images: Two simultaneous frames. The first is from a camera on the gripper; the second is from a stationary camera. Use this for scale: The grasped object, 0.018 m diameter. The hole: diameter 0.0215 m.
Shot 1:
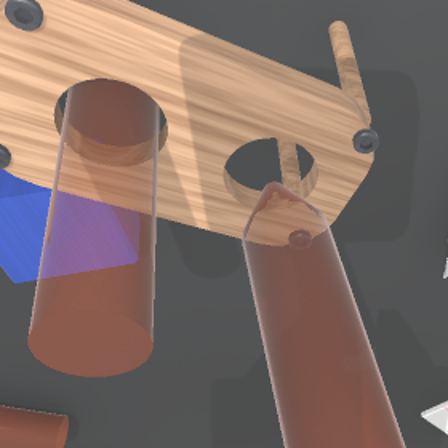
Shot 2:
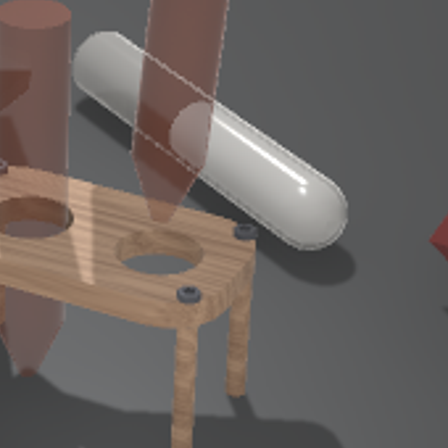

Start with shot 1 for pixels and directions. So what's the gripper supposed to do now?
Tilt the grasped object's rear end 5.3 deg to the left and 5.7 deg further from the camera, pivoting on its leading end. Shift the grasped object 0.26 cm further from the camera. Then guide it straight in.
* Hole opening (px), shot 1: x=271, y=176
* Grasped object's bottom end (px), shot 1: x=273, y=190
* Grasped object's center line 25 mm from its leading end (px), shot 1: x=294, y=265
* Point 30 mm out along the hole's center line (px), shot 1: x=282, y=275
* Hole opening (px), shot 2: x=159, y=251
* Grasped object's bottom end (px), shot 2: x=160, y=219
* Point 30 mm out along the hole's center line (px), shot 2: x=164, y=140
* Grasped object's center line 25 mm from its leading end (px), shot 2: x=173, y=121
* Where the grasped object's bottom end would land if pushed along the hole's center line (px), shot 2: x=158, y=246
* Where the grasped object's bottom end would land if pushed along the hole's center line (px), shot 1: x=270, y=167
